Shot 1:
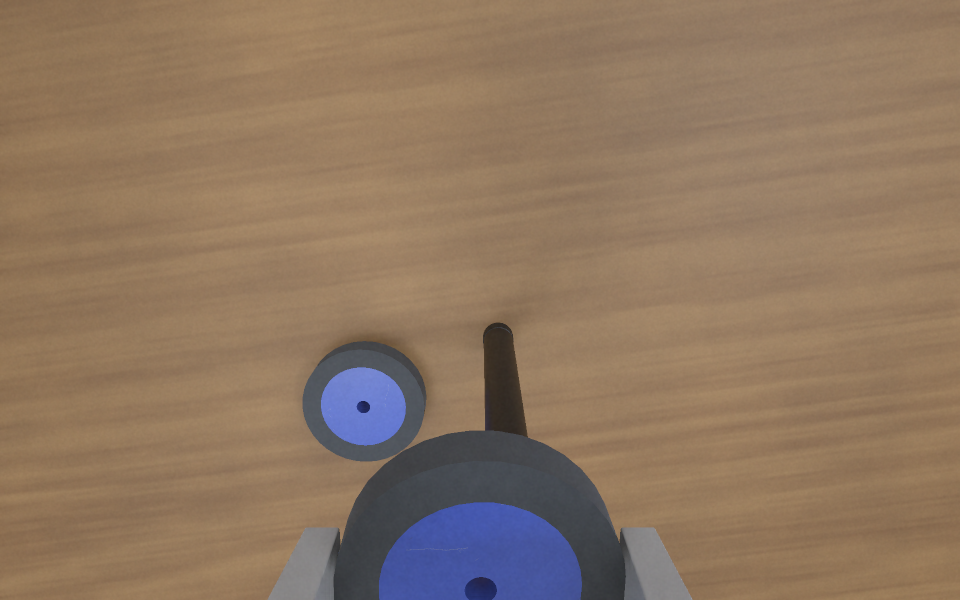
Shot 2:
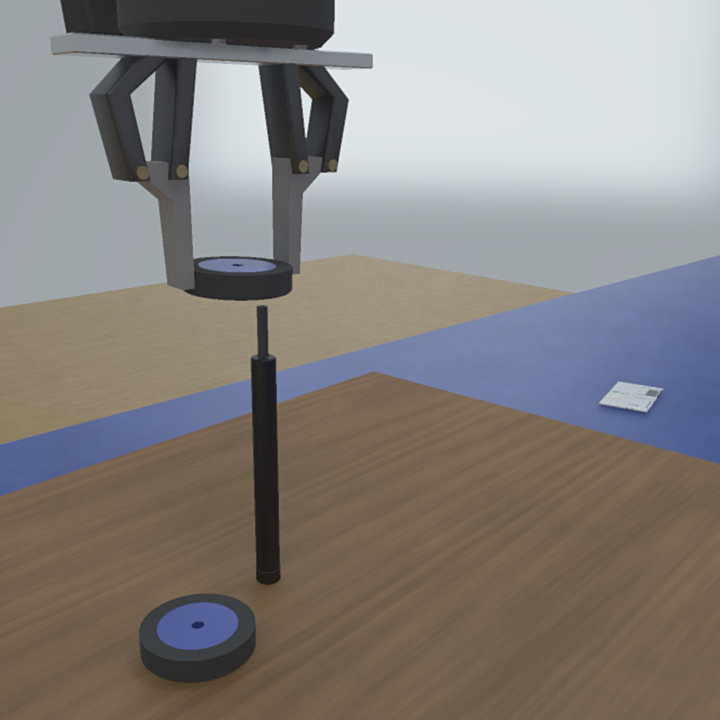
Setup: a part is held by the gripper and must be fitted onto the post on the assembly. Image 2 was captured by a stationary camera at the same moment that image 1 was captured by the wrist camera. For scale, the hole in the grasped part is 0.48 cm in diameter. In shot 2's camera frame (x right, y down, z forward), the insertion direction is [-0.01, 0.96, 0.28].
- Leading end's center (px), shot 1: [478, 547]
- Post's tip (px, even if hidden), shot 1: [516, 559]
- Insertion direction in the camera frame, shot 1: [0.00, -0.27, 0.96]
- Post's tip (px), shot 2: [262, 306]
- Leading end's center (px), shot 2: [237, 289]
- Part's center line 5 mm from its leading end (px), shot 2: [237, 277]
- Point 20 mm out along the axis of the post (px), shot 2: [260, 256]
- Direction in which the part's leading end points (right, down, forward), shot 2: [-0.05, 0.96, 0.28]
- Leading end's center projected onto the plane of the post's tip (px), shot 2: [237, 305]
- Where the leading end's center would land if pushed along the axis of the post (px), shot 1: [478, 523]

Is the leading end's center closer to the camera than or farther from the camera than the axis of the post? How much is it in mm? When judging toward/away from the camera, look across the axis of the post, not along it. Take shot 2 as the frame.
Farther, 2.5 mm

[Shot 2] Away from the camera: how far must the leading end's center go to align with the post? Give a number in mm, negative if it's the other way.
-2.5

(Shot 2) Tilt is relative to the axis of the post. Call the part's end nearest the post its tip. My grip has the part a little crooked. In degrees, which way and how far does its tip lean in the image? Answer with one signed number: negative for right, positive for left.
2°

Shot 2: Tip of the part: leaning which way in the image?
Left
